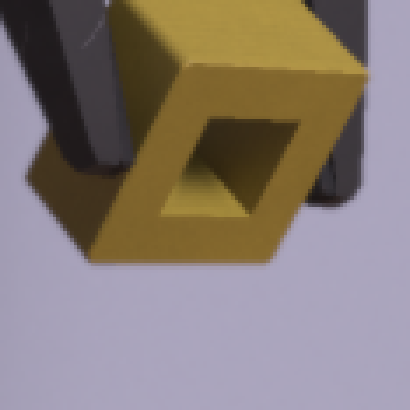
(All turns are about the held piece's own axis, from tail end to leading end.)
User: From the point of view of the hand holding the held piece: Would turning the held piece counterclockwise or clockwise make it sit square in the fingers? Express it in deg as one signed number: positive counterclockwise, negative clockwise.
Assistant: 5
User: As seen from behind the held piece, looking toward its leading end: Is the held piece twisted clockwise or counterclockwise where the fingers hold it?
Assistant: clockwise
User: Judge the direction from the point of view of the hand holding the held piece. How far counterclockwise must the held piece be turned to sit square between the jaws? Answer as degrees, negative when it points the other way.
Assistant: 5
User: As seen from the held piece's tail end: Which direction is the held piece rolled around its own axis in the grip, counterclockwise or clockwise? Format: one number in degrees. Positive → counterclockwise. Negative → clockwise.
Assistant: -5
